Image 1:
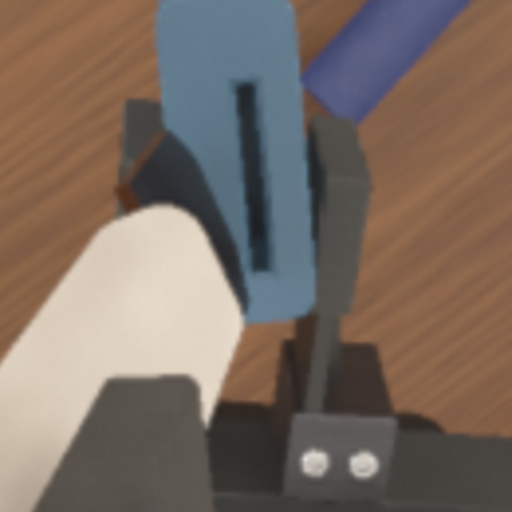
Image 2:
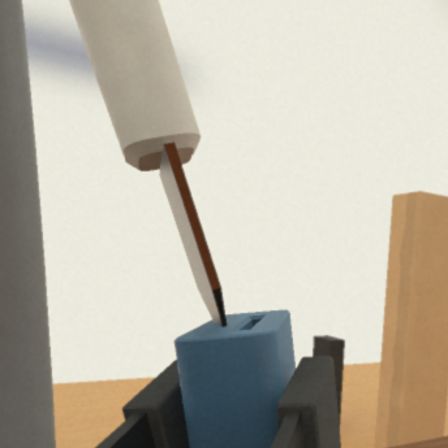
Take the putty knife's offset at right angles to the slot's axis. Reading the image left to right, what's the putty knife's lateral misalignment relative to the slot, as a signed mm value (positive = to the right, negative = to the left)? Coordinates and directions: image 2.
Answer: -6.2 mm
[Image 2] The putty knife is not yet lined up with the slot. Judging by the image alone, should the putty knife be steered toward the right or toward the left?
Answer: Toward the right
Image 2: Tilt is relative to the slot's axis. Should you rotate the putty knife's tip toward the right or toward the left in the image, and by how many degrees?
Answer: Toward the left, 10.3°
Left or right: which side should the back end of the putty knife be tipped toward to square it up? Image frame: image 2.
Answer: Right
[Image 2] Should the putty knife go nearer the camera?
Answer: No
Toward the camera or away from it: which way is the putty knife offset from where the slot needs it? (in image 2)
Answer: Toward
